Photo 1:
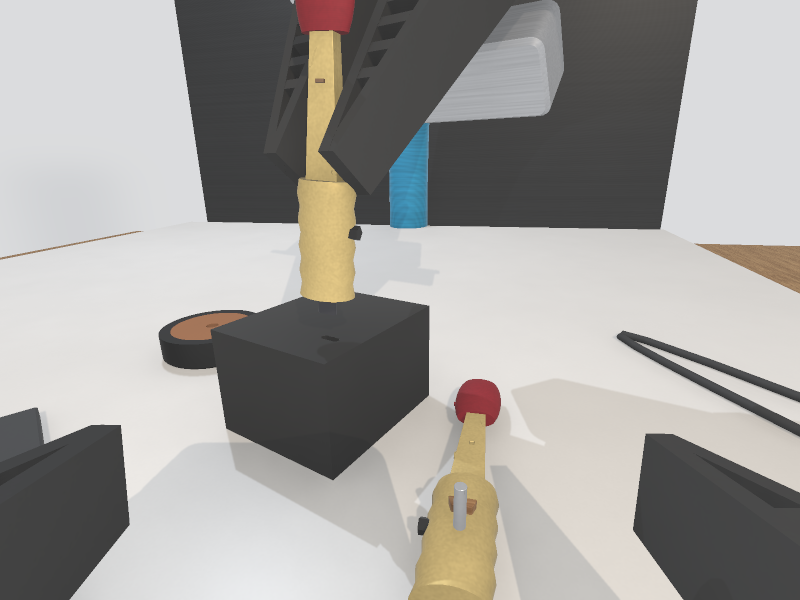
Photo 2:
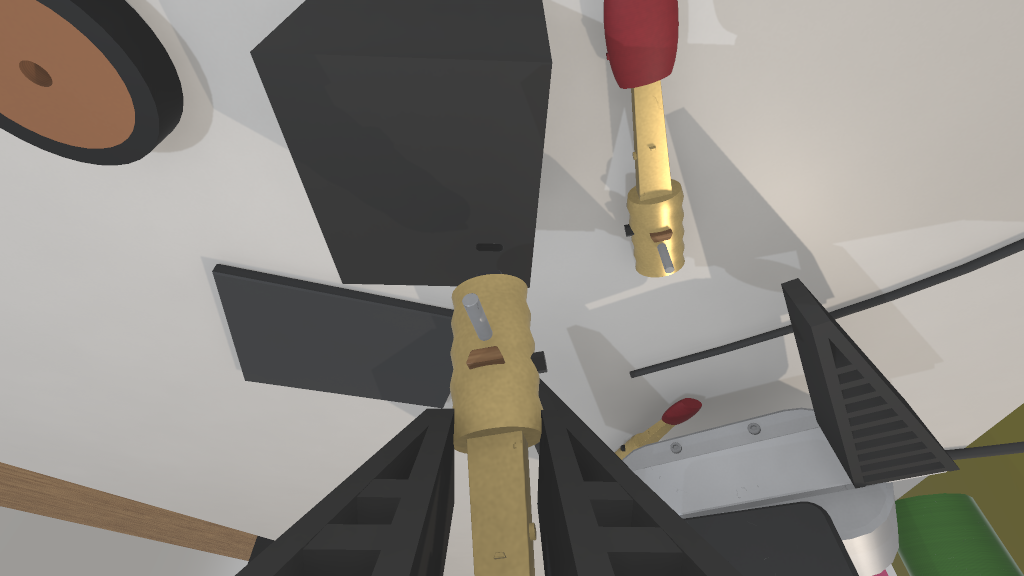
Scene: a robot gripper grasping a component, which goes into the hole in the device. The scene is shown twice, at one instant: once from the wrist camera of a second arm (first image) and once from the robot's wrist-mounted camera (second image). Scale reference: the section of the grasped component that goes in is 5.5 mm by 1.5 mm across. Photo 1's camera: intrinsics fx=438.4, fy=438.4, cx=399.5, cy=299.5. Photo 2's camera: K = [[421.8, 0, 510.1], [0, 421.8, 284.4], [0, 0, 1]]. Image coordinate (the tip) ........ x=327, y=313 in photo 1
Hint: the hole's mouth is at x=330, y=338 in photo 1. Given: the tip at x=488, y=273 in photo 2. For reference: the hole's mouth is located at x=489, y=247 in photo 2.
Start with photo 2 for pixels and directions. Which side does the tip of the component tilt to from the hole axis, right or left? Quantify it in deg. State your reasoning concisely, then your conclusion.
Tip at x=488, y=273
50 mm back along its center line: x=503, y=549
If it were straight, that would be at x=474, y=550
The difference has a component of 29.2 px right
At about 7.54 px/mm, that's 29.2 / 7.54 = 3.9 mm
Its rear end leans asin(3.9 / 50) = 4° that way, so its tip points left
So: 4° left
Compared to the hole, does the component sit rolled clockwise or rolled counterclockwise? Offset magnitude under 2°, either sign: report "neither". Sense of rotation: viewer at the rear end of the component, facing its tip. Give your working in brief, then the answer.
Across its tip, its midline runs from x=476, y=276 to x=500, y=271
Matched to the hole, that would run from x=475, y=274 to x=501, y=273
So it's rolled about 13° counterclockwise
So: counterclockwise
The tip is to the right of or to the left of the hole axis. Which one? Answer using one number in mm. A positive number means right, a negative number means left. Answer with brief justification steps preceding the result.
Tip at x=488, y=273, hole at x=489, y=247
Gap along the axis ≈ 7.6 mm
Pushed straight in, it lands at x=489, y=248
Its miss has a component of 0.4 px right
Scale that way ≈ 4.5 px/mm
Offset = 0.4 / 4.5 = 0.1 mm
So: 0.1
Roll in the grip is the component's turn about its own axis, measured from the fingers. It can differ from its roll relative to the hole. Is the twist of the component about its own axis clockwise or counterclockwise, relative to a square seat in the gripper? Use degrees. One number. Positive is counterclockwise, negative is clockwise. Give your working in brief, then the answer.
Across its tip, its midline runs from x=476, y=276 to x=500, y=271
Square in the fingers, that would run from x=475, y=274 to x=501, y=273
So it's rolled about 13° counterclockwise
So: 13
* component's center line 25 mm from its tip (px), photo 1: x=326, y=222
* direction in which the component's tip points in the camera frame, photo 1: [-0.05, 0.94, 0.34]
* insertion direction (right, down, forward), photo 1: [0.02, 0.95, 0.30]
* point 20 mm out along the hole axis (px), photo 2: x=485, y=320
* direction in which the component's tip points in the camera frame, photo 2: [-0.08, -0.75, 0.66]
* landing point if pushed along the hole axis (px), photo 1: x=329, y=338
